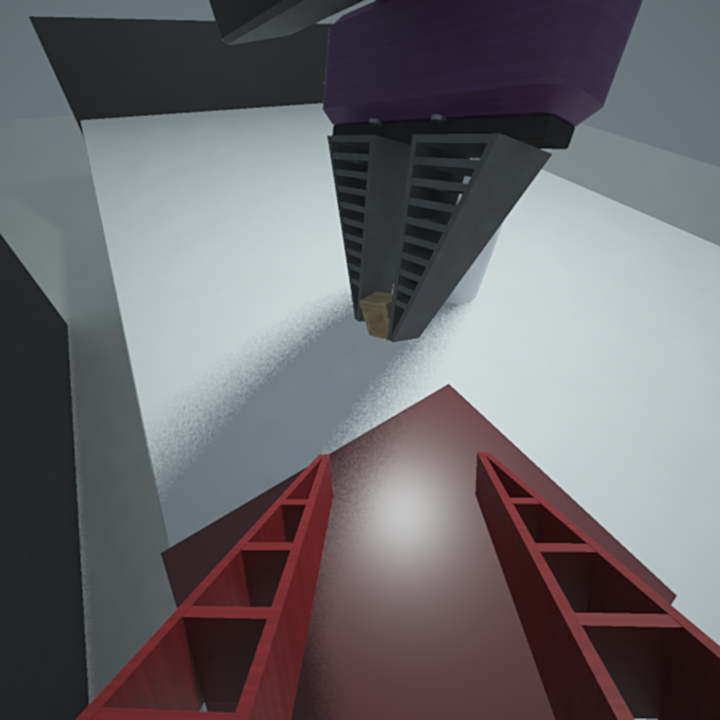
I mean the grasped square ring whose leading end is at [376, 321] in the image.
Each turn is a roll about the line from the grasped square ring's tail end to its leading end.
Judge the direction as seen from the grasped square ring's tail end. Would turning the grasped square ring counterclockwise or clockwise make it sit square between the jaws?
counterclockwise
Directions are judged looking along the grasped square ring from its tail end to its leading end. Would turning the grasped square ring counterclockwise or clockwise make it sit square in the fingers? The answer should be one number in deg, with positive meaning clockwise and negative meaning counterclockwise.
-13
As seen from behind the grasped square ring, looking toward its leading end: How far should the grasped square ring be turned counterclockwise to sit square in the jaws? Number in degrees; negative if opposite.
+13
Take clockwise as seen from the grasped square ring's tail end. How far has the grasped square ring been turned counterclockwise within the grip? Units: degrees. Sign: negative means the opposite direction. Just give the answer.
-13
